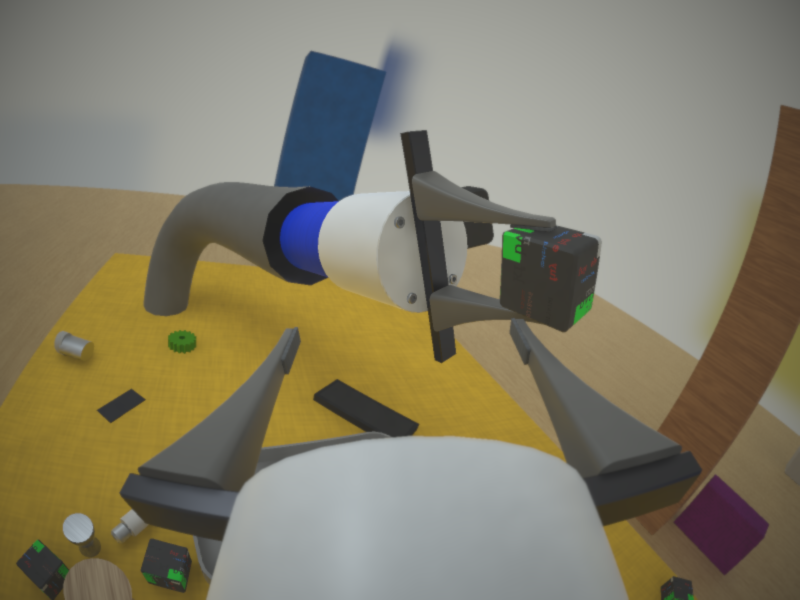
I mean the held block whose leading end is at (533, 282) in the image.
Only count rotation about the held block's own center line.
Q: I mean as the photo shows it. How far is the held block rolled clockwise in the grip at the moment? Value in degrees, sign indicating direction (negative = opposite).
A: 7.3
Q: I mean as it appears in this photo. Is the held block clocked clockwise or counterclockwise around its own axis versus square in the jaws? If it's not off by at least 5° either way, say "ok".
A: clockwise
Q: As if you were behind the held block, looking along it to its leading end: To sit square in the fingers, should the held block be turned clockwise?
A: yes
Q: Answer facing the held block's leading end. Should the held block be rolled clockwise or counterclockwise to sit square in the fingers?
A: counterclockwise
